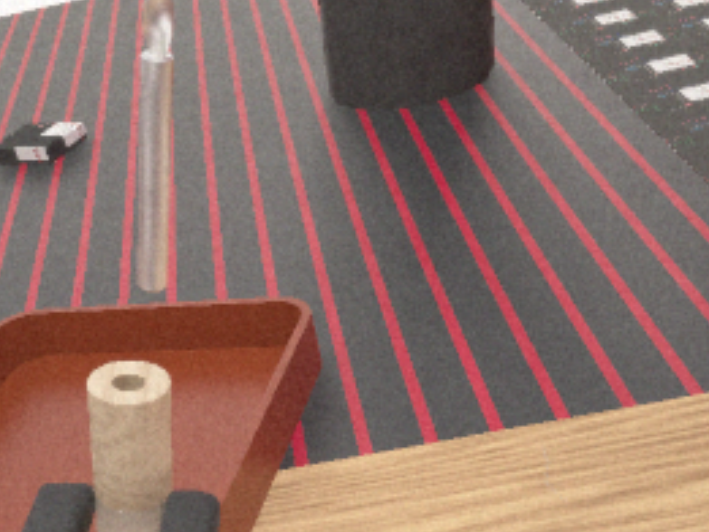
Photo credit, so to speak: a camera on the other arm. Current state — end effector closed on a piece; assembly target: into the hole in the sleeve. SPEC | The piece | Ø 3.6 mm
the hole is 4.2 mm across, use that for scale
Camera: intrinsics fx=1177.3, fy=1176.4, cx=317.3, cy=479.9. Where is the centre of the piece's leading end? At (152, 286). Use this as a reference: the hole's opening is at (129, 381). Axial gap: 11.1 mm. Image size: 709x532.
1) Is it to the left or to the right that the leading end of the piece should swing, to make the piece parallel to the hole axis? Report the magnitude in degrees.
right, 2.5 degrees
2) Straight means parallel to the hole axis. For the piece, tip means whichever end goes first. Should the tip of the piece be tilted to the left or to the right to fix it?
The tip should be tilted to the right.
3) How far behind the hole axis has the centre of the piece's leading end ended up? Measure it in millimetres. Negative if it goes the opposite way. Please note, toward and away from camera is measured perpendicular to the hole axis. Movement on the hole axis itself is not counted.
4
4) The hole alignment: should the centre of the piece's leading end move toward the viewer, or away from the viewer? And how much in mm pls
toward, 4 mm
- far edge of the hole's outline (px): (128, 373)
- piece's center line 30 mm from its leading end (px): (157, 39)
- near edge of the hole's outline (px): (129, 390)
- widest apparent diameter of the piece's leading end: 30 px
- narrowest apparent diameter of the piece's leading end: 14 px
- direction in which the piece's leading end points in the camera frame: [-0.10, 0.80, 0.60]
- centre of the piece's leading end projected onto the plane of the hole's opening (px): (154, 363)
